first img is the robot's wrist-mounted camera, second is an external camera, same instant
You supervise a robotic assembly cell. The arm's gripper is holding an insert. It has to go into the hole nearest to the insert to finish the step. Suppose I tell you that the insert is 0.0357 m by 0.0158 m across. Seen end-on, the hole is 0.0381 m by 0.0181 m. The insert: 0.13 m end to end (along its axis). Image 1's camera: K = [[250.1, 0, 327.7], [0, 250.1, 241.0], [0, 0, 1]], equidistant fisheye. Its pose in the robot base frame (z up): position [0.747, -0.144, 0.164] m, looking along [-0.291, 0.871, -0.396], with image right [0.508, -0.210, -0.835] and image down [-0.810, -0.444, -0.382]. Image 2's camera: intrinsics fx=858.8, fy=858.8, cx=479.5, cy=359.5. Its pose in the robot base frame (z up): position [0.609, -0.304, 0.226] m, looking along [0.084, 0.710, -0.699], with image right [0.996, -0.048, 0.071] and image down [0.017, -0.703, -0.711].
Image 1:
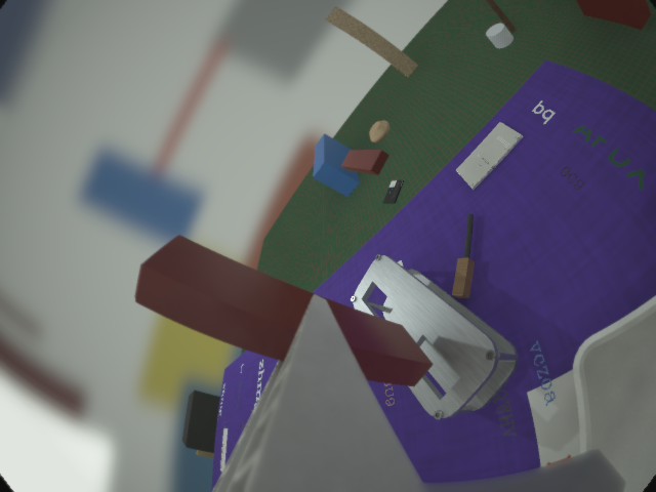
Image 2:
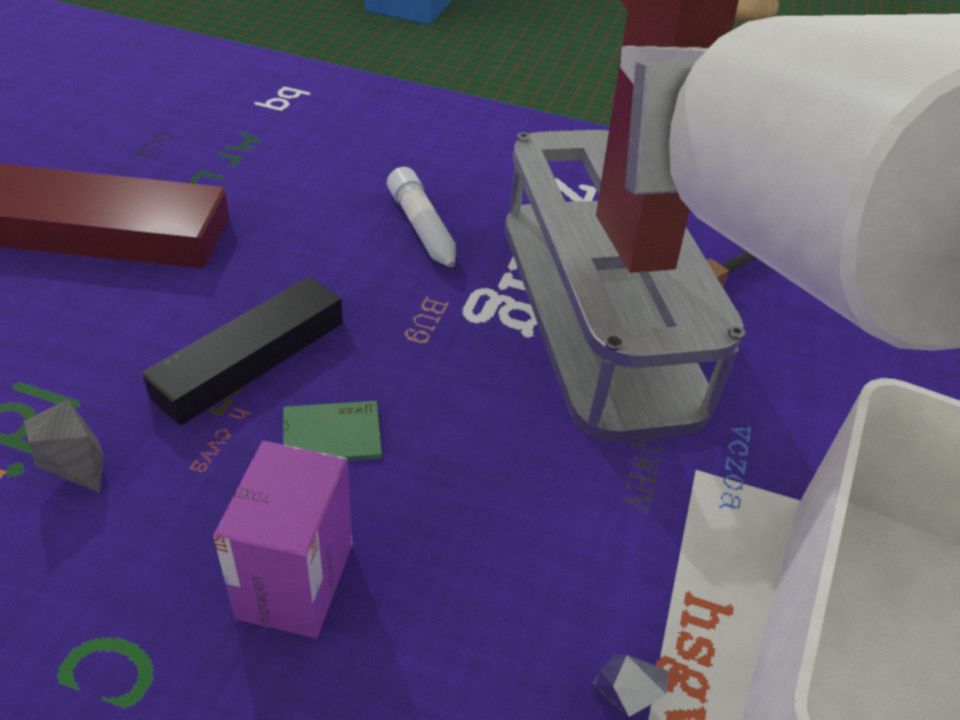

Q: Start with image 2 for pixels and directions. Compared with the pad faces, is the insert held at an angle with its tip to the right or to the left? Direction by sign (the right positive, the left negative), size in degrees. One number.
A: 0
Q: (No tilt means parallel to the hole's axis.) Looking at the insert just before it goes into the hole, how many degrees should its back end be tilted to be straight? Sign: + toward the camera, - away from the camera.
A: +5°
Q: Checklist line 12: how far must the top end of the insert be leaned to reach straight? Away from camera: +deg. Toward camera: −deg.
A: -5°
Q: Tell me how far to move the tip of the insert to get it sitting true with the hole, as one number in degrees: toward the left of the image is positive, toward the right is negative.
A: 2°
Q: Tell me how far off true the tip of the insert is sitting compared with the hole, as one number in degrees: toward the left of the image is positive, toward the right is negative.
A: -2°
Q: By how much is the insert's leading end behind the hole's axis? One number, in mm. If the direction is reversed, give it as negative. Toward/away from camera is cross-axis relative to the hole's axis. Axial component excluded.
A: 7.5
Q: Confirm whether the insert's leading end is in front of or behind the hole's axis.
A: behind
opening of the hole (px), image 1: (431, 366)
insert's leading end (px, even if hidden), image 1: (409, 354)
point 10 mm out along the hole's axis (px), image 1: (420, 365)
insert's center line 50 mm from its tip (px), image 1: (331, 333)
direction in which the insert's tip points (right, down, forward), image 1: [0.86, 0.41, 0.31]
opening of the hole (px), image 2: (632, 290)
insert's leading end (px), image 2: (633, 244)
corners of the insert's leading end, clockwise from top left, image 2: (599, 220), (635, 218), (670, 270), (631, 273)
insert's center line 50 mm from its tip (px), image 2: (661, 100)
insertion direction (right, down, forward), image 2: [-0.07, 0.71, 0.70]
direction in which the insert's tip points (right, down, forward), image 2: [-0.05, 0.77, 0.63]
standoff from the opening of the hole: 13.4 mm
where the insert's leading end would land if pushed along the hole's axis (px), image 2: (625, 275)
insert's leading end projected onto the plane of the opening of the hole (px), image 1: (424, 356)
